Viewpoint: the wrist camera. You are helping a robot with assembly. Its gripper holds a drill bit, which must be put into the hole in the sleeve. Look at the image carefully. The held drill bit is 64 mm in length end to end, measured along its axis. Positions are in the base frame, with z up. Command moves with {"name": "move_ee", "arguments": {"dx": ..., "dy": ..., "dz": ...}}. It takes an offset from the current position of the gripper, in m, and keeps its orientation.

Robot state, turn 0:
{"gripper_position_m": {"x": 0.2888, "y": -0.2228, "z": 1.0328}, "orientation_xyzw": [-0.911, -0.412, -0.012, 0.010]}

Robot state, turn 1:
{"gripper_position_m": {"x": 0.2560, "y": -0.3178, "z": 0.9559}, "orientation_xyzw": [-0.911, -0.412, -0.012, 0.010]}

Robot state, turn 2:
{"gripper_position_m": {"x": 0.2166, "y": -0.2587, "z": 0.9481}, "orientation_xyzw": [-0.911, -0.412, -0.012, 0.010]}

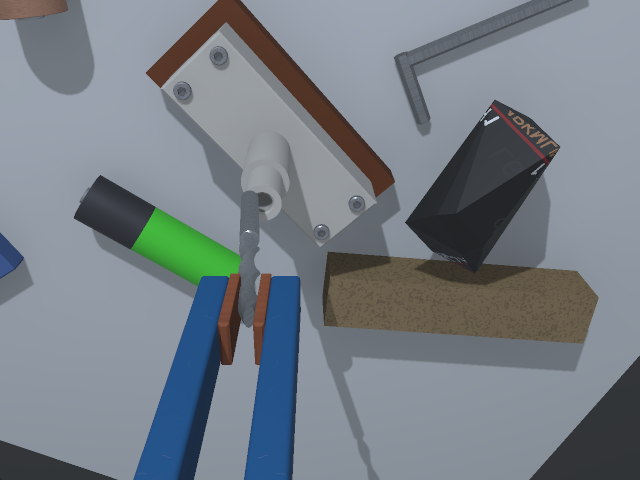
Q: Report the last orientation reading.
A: [-0.911, -0.412, -0.012, 0.010]
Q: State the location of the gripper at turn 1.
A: {"x": 0.2560, "y": -0.3178, "z": 0.9559}
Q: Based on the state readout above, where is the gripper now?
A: {"x": 0.2166, "y": -0.2587, "z": 0.9481}
